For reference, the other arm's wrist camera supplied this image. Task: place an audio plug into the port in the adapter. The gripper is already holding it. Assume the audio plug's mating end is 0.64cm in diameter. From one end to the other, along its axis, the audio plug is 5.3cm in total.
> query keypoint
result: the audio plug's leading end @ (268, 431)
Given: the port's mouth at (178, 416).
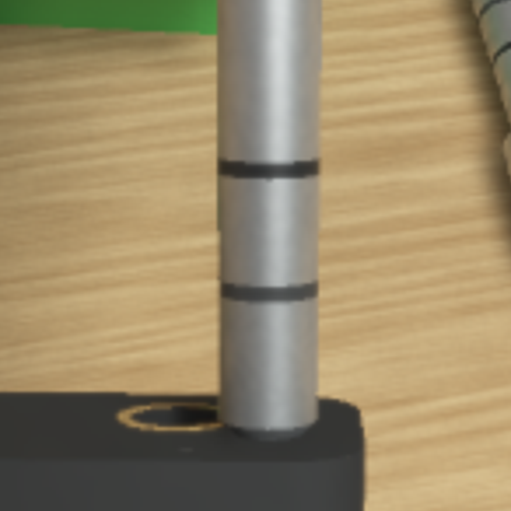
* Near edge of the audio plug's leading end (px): (269, 440)
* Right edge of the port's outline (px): (227, 417)
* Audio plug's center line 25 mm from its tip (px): (269, 30)
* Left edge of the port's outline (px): (129, 416)
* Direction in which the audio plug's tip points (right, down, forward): [0.00, 0.95, 0.30]
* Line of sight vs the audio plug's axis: 75°

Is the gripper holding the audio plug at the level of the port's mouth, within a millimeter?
Yes
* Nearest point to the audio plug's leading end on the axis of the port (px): (178, 413)
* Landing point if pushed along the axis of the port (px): (268, 434)

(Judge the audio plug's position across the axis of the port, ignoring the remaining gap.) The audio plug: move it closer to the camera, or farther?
Farther

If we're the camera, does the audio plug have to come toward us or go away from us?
away from us

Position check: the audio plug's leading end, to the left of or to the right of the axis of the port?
Right

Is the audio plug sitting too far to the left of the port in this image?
No

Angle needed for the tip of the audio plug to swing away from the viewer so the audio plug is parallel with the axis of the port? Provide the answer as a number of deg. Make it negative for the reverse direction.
-2
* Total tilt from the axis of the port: 2°
